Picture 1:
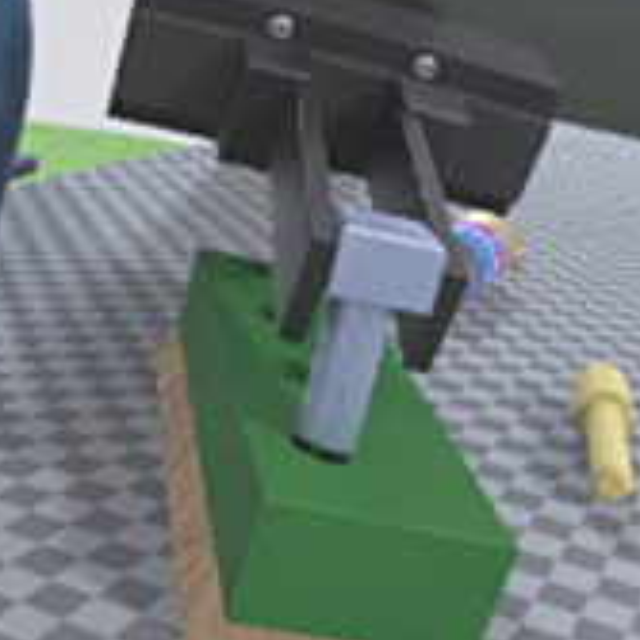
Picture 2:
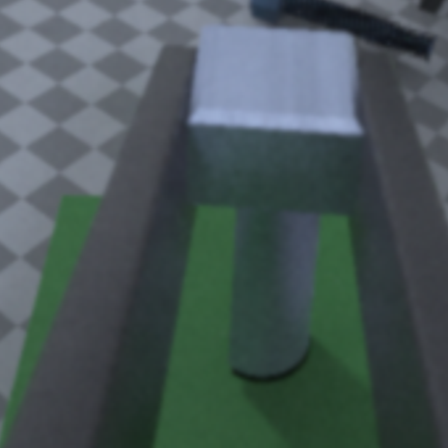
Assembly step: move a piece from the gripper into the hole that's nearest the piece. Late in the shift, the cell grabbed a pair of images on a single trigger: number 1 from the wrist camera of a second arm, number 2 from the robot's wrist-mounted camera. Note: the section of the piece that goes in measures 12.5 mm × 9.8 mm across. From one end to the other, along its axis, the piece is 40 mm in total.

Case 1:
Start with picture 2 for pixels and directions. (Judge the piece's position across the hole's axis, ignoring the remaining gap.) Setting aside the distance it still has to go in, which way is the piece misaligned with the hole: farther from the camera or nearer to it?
Nearer

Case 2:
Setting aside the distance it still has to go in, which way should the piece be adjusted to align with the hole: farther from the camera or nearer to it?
Farther

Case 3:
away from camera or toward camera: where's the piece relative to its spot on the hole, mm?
toward camera, 0.7 mm

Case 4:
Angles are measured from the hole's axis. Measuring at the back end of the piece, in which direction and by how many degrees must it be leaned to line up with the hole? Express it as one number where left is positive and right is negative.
+2°

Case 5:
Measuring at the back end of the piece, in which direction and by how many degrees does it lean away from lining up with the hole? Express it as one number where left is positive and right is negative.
-2°
